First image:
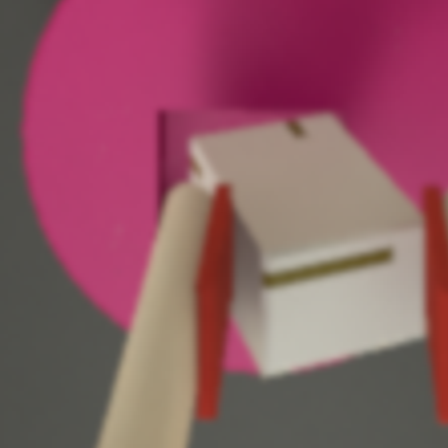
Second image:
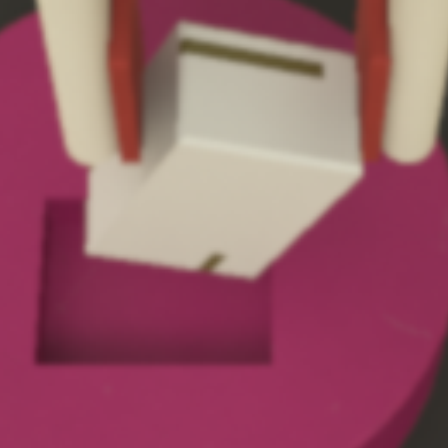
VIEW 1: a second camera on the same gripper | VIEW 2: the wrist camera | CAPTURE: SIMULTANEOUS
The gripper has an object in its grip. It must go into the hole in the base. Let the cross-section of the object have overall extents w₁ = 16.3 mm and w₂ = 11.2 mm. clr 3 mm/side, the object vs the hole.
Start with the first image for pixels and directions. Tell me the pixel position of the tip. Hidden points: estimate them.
(261,173)

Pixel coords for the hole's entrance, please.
(251,184)

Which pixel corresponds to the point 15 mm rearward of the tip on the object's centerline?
(309,242)

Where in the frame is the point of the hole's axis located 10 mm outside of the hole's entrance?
(244,229)

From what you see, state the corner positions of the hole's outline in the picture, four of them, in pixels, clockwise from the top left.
(157,109), (346,112), (344,259), (156,255)

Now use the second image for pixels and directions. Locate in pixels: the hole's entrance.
(156,279)

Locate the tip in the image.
(170,211)

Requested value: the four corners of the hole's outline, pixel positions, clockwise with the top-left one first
(44,197), (272,197), (273,366), (34,365)

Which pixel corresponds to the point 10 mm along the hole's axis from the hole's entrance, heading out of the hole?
(151,237)

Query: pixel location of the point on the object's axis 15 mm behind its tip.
(228,145)

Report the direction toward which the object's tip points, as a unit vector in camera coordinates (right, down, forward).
[-0.37, 0.46, 0.81]

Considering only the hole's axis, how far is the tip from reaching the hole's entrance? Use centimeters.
0.62 cm

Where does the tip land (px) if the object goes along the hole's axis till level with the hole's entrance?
(173,238)

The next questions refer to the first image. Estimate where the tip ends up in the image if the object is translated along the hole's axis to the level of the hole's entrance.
(264,148)

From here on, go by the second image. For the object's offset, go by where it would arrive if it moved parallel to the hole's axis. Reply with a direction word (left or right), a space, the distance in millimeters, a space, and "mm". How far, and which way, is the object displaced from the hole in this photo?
right 2.0 mm

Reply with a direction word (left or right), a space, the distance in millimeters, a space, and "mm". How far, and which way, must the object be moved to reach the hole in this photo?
left 2.0 mm

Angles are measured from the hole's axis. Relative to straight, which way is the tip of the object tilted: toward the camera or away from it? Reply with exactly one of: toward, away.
away

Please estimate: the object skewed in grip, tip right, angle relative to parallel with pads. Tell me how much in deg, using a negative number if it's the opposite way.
-22

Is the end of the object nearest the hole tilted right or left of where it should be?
left

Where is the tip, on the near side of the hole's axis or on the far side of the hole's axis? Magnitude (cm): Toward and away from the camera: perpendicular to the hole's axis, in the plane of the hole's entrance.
0.40 cm to the far side
